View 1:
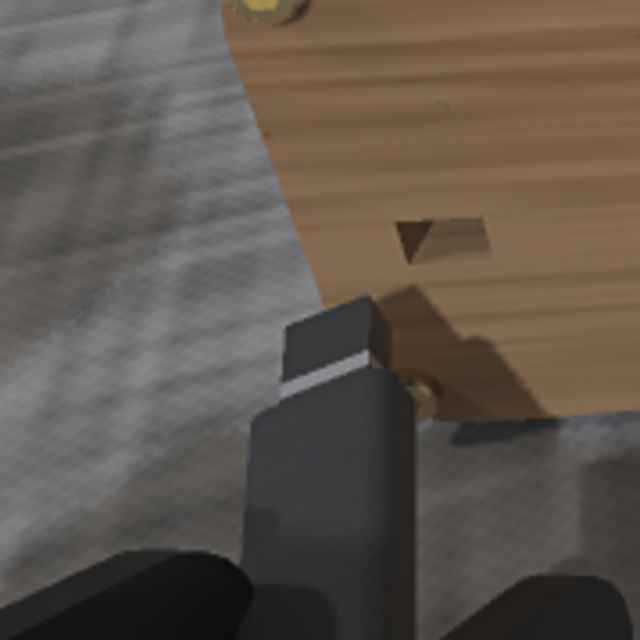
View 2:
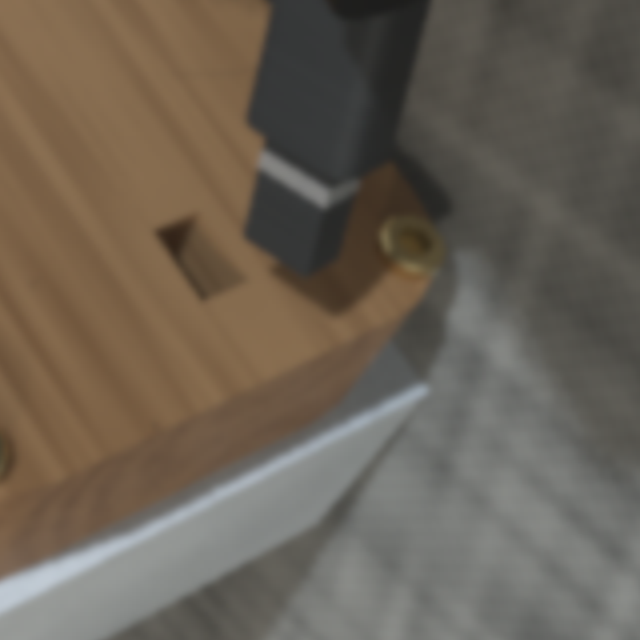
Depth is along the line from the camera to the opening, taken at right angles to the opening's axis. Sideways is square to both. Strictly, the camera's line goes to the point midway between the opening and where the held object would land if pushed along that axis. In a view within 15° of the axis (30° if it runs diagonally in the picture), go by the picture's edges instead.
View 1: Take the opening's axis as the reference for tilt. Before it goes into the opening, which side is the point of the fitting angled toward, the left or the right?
It's angled toward the left.
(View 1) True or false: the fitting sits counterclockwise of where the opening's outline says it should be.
True.
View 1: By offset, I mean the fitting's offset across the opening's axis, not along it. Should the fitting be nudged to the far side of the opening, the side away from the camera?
No
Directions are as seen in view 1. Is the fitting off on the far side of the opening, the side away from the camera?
Yes
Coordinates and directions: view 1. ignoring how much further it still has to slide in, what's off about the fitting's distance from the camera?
it's too far
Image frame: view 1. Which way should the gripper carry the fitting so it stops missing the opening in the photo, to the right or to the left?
It should carry it to the right.
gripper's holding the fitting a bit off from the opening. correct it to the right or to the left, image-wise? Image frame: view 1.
to the right
